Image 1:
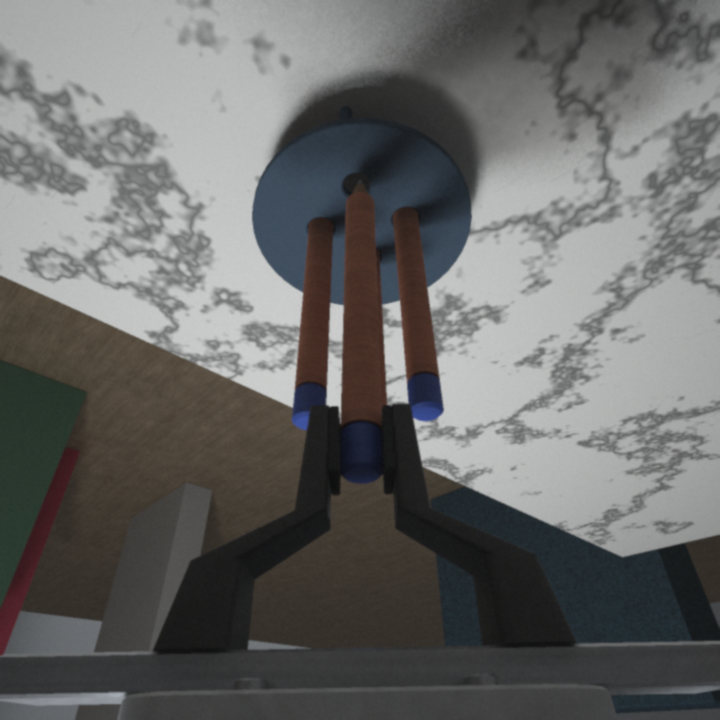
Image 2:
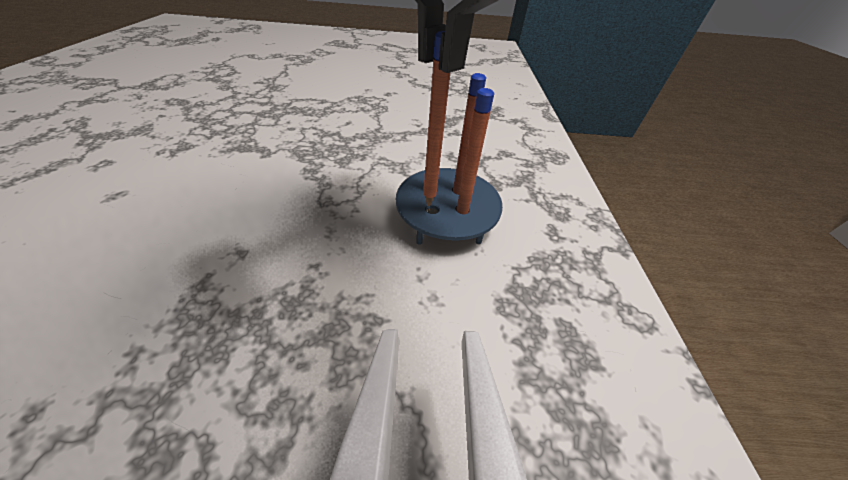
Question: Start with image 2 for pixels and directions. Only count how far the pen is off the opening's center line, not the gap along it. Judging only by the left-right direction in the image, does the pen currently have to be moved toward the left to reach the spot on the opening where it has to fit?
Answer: No

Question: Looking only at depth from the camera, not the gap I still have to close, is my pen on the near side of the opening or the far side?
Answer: It's on the near side.

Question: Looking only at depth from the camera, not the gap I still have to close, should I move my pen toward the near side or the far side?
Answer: Toward the far side.

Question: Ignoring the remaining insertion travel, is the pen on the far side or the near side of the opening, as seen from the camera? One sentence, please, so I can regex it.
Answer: It is on the near side.
